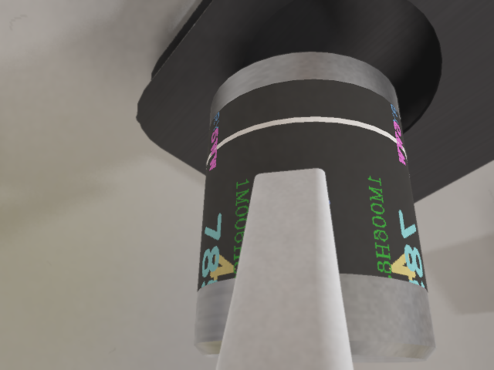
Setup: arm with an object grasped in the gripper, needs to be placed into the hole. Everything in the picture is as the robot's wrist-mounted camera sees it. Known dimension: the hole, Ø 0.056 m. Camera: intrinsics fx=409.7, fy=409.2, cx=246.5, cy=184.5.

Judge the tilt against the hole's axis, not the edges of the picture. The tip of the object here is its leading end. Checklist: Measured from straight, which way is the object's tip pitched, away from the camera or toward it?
The tip is pitched 19.8° toward the camera.
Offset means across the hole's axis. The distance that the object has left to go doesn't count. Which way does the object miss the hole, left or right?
left
